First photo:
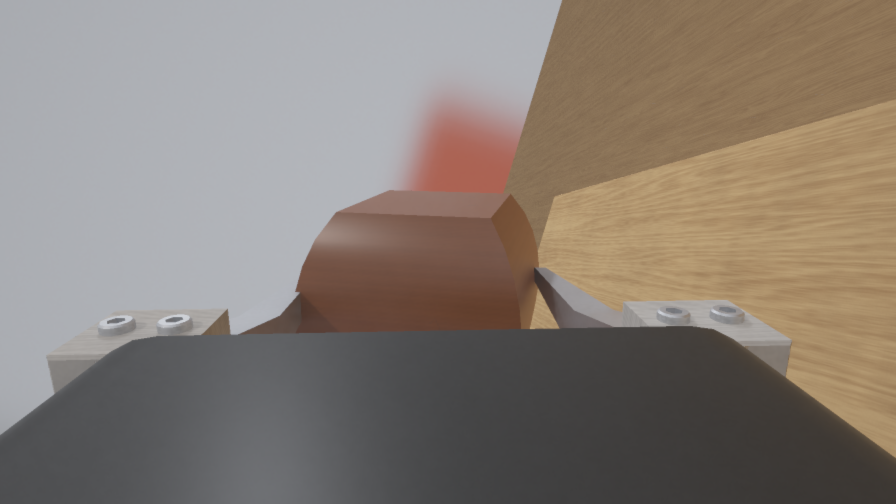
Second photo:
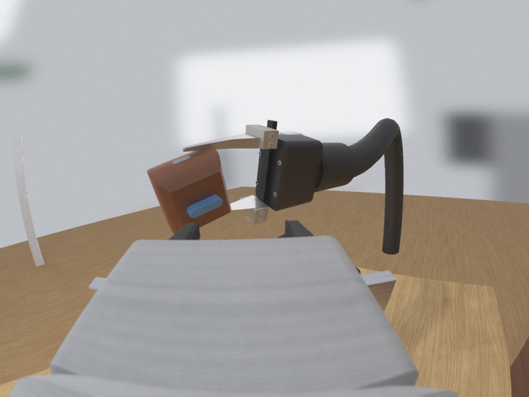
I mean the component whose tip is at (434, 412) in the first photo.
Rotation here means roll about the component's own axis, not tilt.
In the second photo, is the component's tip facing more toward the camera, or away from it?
Toward
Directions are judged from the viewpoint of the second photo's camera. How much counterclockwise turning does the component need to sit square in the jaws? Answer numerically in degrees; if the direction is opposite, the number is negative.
-15
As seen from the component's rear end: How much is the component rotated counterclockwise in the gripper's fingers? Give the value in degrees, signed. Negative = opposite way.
-15
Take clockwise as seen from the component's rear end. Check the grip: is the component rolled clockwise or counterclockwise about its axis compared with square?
Clockwise
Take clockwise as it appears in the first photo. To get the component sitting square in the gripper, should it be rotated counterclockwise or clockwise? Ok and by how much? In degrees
Counterclockwise, 15 degrees
